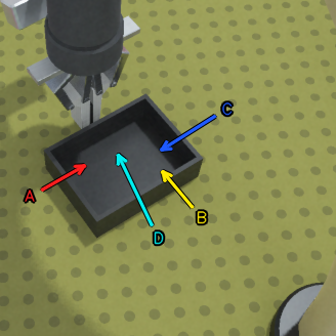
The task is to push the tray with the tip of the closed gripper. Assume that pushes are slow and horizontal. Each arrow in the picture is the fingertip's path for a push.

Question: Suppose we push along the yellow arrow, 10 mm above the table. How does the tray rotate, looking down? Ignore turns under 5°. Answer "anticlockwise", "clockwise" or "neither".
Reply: anticlockwise
